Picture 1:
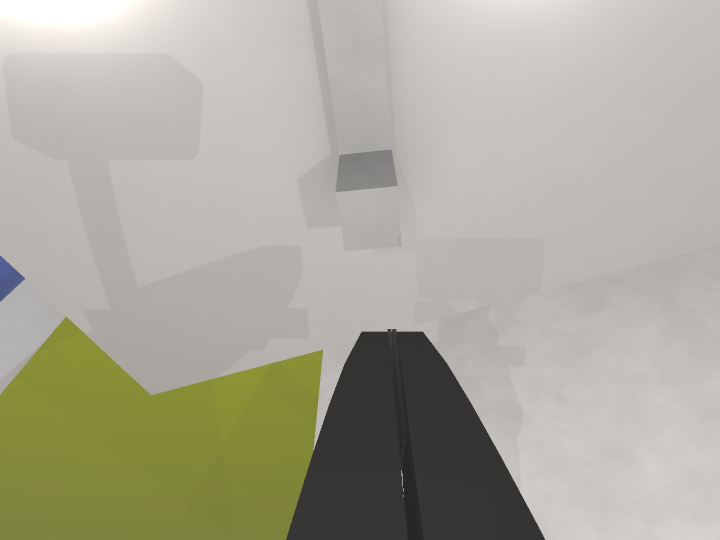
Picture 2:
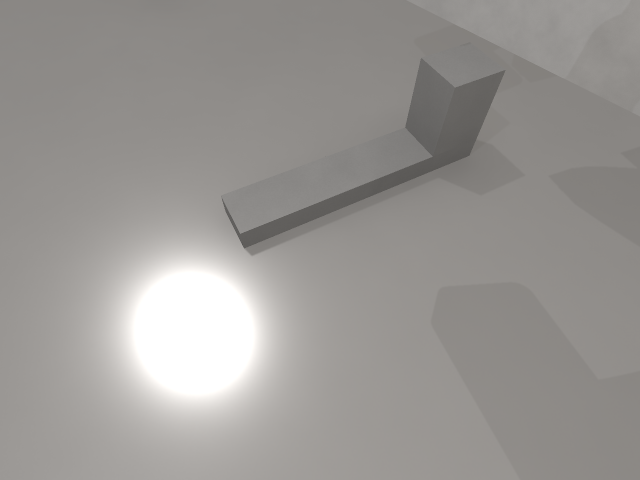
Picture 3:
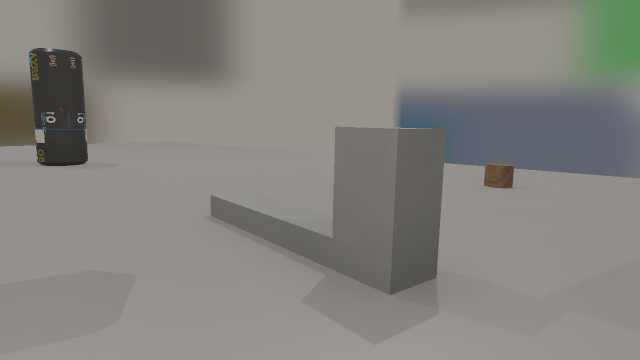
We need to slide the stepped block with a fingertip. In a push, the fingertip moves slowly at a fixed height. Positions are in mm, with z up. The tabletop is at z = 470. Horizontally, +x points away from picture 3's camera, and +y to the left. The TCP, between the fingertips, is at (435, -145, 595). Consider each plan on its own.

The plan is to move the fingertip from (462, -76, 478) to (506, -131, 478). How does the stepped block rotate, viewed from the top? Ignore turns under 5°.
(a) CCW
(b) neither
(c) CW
c

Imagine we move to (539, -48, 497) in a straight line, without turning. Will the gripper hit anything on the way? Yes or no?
No
